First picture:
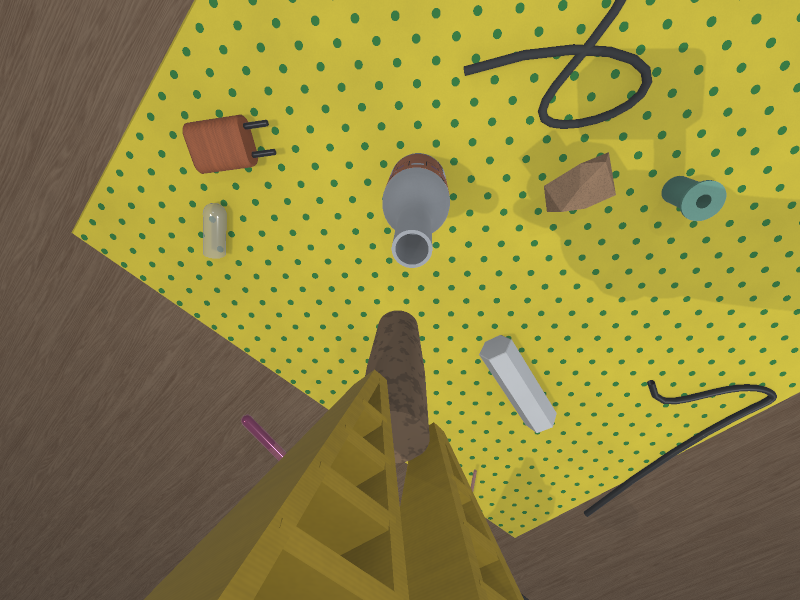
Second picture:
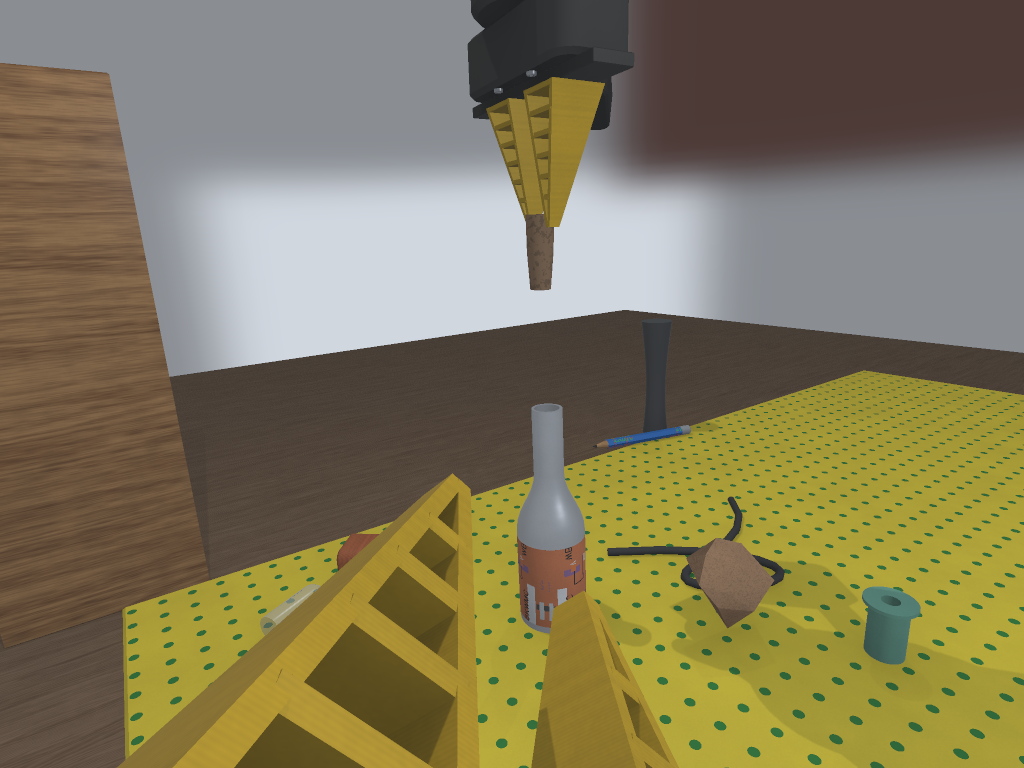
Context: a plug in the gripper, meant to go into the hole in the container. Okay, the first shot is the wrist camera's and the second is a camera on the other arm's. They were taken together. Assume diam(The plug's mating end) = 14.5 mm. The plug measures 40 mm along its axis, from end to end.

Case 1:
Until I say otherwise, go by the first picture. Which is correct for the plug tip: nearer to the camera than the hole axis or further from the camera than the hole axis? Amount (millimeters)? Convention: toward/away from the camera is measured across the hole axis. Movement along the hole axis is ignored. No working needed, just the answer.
Nearer, 2.4 mm
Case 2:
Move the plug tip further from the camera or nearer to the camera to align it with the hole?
Further
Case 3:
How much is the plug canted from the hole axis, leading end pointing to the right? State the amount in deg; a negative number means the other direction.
-2
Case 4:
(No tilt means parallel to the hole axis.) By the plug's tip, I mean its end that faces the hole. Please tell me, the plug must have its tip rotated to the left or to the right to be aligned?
To the right.
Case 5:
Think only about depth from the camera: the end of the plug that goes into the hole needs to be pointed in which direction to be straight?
Away from the camera
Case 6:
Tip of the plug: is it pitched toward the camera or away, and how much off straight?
Toward, 2°
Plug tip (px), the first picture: (398, 327)
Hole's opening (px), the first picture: (411, 249)
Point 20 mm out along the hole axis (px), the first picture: (410, 267)
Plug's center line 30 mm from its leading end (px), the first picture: (393, 403)
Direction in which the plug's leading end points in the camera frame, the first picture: [0.03, -0.49, 0.87]
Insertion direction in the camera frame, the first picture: [0.06, -0.46, 0.88]
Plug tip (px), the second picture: (540, 289)
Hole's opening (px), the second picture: (546, 407)
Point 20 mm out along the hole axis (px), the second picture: (545, 374)
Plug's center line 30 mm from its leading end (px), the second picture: (540, 232)
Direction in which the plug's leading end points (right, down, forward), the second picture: [0.02, 0.96, 0.29]
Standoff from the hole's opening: 67.8 mm
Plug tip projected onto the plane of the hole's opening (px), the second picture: (544, 406)
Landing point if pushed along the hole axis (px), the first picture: (407, 243)
